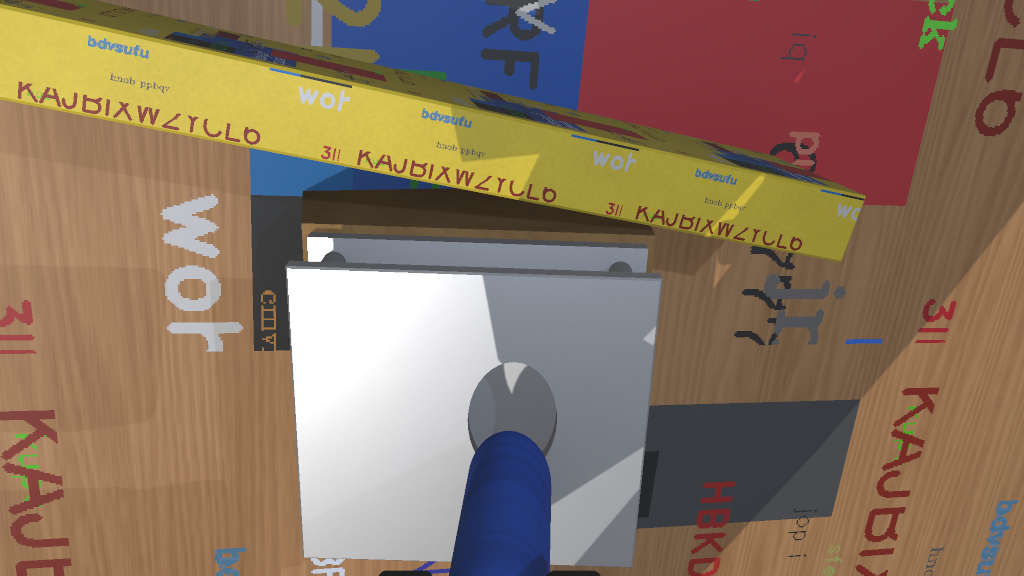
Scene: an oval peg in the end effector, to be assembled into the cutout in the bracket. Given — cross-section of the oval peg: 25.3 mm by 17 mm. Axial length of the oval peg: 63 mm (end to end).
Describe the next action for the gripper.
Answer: Swing the oval peg's rear end 3.1 degrees right, pivoting on its leading end. Twist it 2.1 degrees clockwise, as seen from its rear end. Shift the oval peg 1 mm right and 12 mm toward the camera. Then push it straight in.

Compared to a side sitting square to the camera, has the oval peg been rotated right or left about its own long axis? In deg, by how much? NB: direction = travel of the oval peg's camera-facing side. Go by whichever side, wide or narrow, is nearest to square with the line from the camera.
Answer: left, 5.2 degrees
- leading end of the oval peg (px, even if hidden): [509, 483]
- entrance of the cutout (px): [512, 421]
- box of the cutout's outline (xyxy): [467, 362, 556, 476]
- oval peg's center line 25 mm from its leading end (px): [501, 560]
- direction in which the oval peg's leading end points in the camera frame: [0.05, -0.32, 0.94]
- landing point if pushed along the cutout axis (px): [509, 473]
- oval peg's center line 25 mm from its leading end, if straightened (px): [509, 563]
